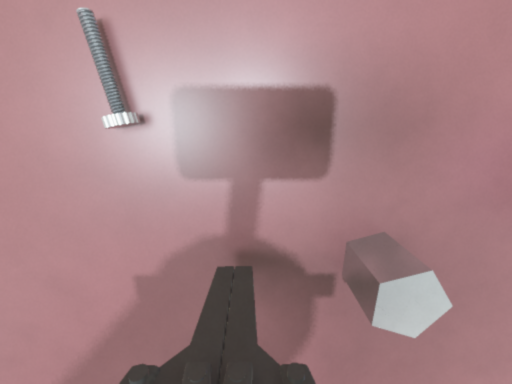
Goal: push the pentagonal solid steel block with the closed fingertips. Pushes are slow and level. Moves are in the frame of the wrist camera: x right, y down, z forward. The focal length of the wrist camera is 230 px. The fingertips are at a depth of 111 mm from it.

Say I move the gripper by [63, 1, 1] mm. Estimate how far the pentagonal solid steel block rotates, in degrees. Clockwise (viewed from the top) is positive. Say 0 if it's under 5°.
0

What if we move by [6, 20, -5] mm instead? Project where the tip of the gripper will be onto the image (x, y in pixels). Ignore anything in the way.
[247, 325]
